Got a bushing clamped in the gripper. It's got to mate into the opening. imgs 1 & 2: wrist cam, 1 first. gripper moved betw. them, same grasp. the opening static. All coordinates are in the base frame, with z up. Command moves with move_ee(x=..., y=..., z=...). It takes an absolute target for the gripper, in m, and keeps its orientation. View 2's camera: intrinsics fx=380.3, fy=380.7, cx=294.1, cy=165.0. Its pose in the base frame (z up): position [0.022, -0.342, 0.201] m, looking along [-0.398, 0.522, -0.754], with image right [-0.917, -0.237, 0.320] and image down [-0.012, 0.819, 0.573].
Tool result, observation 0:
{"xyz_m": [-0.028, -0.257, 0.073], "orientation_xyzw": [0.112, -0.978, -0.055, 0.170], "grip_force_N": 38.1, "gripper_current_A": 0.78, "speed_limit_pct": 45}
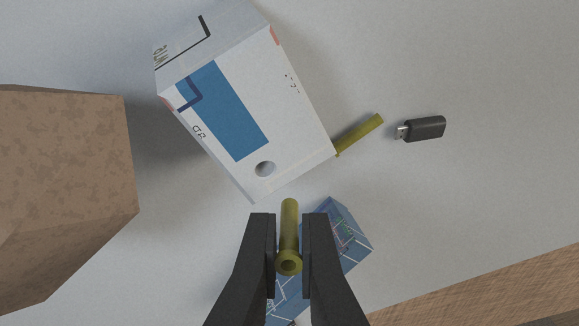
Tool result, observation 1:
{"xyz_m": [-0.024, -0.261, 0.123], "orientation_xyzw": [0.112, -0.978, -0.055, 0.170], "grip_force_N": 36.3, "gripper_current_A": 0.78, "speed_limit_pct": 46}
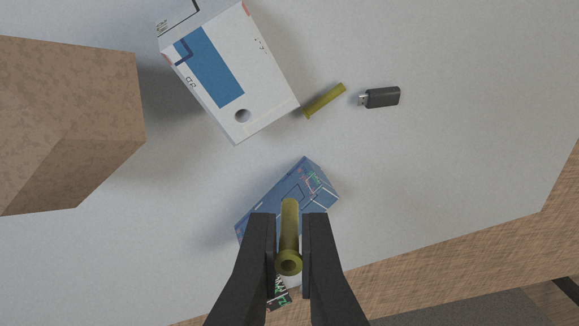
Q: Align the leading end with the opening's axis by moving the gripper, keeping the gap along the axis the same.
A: move_ee(x=-0.021, y=-0.263, z=0.123)
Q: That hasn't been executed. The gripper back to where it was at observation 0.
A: move_ee(x=-0.028, y=-0.257, z=0.073)
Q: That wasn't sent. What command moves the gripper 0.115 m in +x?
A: move_ee(x=0.091, y=-0.261, z=0.123)
